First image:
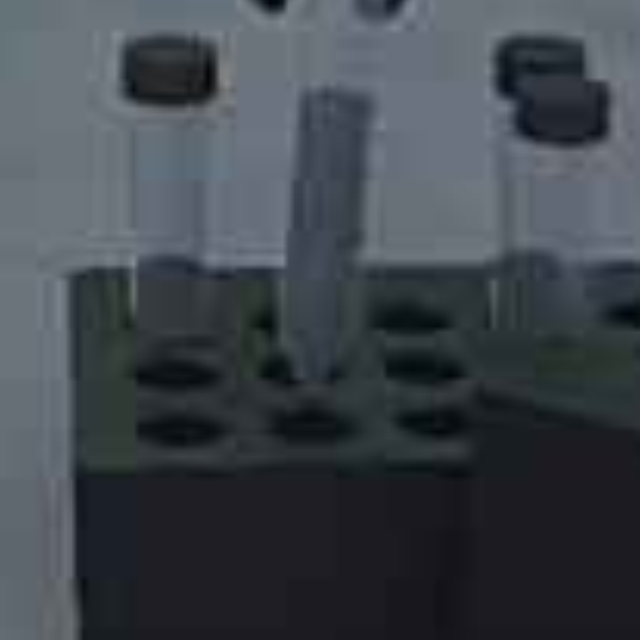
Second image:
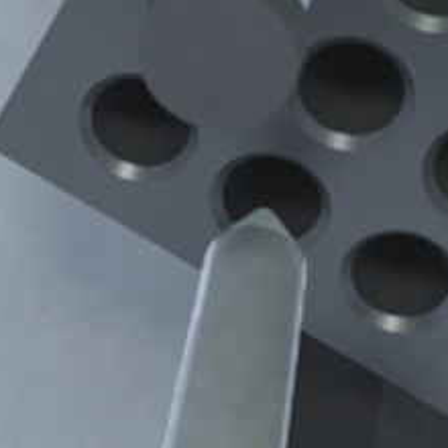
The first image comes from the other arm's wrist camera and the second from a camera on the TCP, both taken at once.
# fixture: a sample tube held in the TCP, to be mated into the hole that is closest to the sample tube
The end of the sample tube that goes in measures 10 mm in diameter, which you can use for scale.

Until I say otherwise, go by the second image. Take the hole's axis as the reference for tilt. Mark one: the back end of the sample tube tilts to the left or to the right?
right
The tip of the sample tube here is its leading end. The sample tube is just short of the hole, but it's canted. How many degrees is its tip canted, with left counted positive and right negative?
+4.3°
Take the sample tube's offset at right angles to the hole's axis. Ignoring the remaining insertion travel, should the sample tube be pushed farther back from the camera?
Yes.
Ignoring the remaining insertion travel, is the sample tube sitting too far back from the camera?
No.
